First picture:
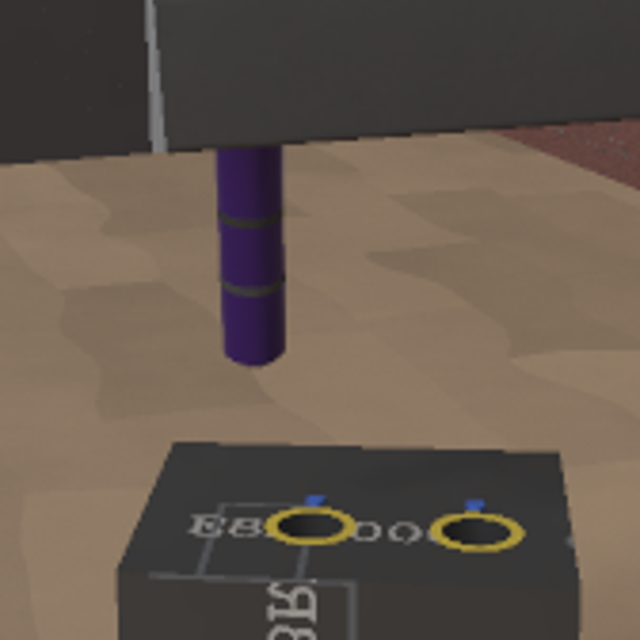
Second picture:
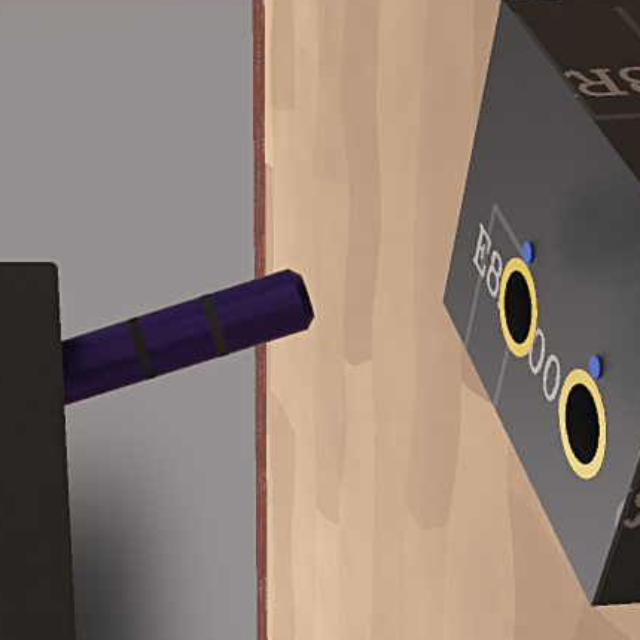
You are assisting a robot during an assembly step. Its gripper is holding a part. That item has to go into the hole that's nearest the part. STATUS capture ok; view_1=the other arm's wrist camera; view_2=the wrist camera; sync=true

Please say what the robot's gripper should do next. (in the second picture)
Tilt the part's back end 14° up in the image and 9° toward the camera, pivoting on its tip. Move the part 2 mm down in the image and 5 mm toward the camera. Then slide it straight in.
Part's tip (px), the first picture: (254, 354)
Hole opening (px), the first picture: (310, 526)
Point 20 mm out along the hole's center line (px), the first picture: (308, 342)
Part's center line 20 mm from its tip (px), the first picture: (249, 179)
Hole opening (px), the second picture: (518, 307)
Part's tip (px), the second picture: (307, 296)
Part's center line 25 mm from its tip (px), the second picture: (66, 372)
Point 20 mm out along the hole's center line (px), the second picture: (309, 320)
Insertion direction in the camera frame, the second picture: [1.00, -0.06, 0.02]
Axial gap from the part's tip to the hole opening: 19 mm
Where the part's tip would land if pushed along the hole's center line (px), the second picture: (498, 284)
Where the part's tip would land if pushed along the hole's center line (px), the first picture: (258, 528)
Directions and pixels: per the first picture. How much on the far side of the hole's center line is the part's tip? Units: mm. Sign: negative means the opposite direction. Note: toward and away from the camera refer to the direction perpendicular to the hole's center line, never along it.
-1
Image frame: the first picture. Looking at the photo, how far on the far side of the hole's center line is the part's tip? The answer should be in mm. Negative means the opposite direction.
-1
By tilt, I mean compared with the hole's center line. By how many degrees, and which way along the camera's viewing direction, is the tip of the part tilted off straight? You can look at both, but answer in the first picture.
17° away from the camera
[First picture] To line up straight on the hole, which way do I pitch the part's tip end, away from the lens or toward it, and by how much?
Toward the lens, 17°
